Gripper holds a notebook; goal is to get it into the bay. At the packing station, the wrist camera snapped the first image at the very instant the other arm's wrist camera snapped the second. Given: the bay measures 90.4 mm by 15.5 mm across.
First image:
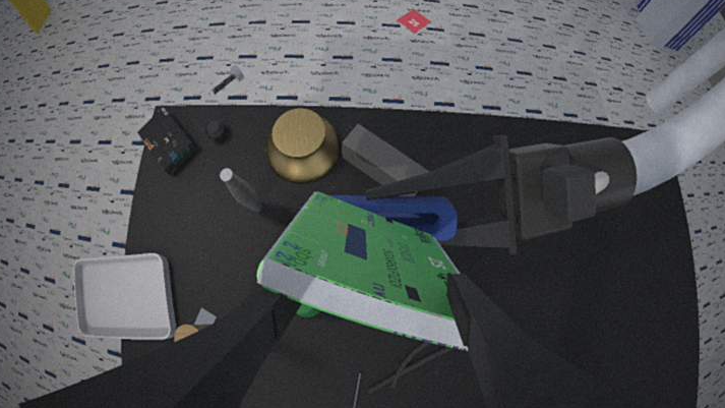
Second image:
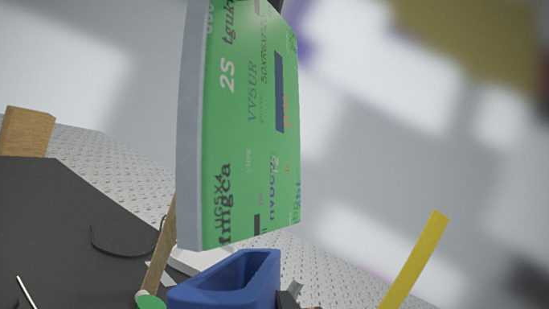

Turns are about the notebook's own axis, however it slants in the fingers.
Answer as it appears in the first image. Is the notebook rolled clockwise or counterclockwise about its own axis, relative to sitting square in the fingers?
Clockwise
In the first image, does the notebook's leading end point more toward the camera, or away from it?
Away
